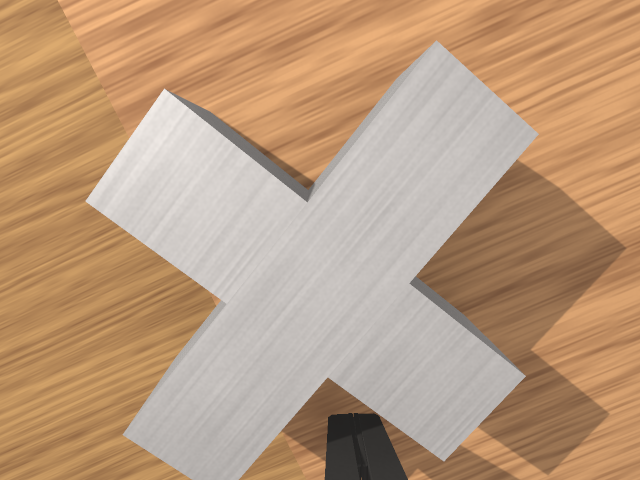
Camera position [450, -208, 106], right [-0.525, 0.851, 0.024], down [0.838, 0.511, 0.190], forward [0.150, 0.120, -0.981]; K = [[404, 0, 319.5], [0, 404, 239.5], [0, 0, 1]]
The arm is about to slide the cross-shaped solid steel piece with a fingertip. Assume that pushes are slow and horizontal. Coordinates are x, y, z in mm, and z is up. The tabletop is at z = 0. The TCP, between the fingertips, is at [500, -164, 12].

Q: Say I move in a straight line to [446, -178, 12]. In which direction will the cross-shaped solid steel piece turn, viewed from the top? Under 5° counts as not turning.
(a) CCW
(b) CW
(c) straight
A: a

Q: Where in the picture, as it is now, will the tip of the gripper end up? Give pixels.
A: [427, 217]

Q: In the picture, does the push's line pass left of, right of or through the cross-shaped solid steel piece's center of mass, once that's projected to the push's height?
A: Right of it

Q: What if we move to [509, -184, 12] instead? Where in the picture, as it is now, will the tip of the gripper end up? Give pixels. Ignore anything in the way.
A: [271, 411]

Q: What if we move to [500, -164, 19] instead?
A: [356, 438]

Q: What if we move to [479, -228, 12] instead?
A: [173, 226]

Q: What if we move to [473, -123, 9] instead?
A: [534, 404]
